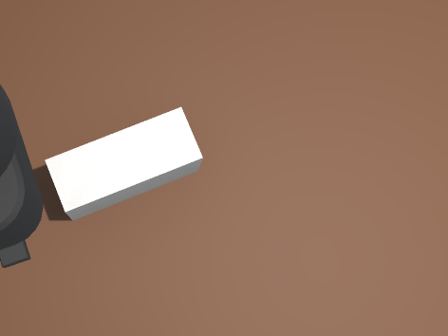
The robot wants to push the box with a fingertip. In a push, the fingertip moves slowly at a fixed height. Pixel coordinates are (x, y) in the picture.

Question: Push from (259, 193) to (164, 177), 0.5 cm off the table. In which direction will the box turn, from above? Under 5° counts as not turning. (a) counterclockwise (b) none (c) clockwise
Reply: a
